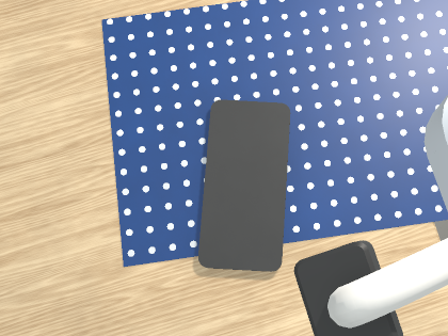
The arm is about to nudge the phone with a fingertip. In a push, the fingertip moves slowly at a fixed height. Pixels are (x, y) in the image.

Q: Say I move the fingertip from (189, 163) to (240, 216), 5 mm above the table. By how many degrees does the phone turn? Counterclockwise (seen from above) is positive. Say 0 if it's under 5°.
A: 26
